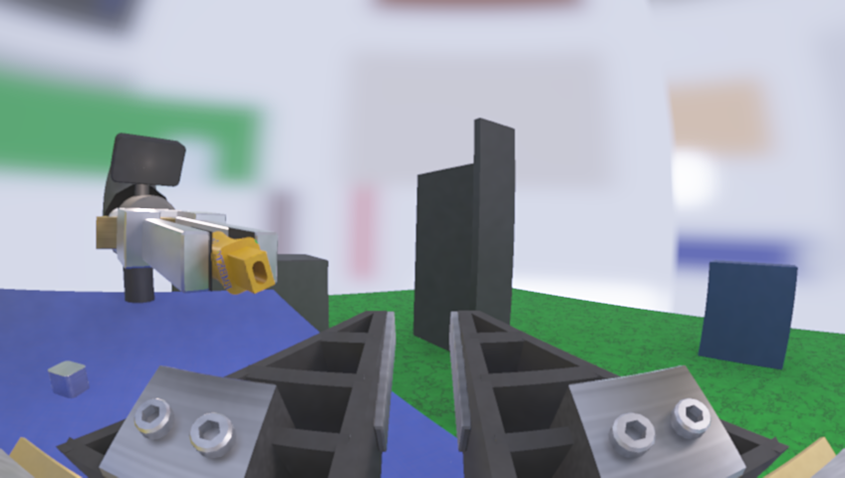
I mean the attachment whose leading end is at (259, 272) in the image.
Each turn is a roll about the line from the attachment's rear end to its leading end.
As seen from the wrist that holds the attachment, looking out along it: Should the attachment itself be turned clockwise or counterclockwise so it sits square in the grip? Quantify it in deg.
Counterclockwise, 19°
